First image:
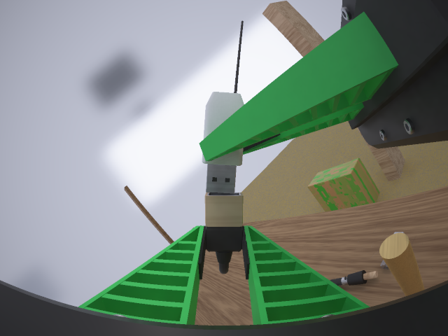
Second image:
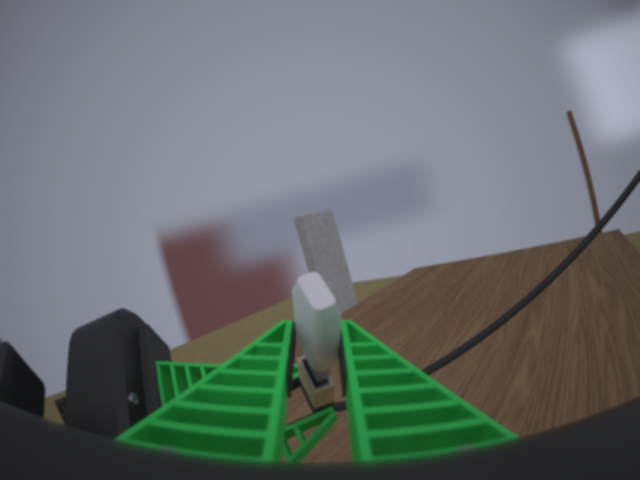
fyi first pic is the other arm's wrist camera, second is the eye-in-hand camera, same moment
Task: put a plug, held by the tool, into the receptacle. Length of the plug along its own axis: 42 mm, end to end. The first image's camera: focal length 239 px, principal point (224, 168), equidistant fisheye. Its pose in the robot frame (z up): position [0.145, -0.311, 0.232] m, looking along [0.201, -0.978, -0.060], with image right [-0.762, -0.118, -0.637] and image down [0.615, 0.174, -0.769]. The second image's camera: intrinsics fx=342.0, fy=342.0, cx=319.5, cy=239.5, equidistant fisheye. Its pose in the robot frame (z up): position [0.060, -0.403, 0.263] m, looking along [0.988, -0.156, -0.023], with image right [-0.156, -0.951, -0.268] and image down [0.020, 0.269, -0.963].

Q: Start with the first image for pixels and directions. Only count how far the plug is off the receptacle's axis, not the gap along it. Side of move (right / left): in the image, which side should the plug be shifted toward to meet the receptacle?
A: Right

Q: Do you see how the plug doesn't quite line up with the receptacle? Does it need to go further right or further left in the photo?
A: It needs to go further right.

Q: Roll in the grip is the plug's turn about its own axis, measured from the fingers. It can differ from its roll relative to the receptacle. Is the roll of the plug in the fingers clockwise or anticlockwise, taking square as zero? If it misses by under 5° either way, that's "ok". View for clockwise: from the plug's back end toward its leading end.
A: anticlockwise

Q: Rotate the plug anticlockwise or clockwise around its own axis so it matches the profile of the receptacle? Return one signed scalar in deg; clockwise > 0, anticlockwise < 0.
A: 2

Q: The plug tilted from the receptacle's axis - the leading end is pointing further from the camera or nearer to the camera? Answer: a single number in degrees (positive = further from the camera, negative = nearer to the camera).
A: 0

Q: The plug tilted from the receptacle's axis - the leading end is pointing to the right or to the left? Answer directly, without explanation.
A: left

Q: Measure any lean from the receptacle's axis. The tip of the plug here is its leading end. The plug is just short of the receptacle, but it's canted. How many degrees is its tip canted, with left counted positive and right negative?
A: +4°

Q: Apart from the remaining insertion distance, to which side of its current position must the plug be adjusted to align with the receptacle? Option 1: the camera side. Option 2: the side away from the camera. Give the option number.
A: 1

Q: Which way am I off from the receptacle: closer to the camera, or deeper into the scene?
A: Deeper into the scene.

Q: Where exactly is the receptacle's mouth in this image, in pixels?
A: (224, 194)

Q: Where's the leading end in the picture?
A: (220, 192)

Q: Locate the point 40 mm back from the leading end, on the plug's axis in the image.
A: (226, 97)

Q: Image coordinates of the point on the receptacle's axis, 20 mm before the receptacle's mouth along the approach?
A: (224, 146)

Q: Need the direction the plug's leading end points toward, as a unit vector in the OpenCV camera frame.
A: [-0.06, 0.99, 0.08]

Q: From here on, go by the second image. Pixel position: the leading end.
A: (316, 365)

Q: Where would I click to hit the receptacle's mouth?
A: (315, 371)

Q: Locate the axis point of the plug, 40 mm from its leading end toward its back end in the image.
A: (316, 294)

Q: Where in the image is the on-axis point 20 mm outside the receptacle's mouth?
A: (312, 339)

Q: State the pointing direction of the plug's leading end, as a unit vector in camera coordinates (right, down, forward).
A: [-0.01, 0.74, 0.67]

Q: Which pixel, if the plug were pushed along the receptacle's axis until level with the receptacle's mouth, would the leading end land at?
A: (316, 366)

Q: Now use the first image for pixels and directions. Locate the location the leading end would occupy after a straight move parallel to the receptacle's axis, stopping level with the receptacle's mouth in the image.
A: (220, 193)

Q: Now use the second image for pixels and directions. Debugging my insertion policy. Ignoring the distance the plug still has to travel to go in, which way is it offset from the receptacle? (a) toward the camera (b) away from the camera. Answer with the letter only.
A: b

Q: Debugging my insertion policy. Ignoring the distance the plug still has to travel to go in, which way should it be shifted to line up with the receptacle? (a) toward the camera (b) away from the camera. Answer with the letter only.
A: a

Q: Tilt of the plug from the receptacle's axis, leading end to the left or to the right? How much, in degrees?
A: left, 1°
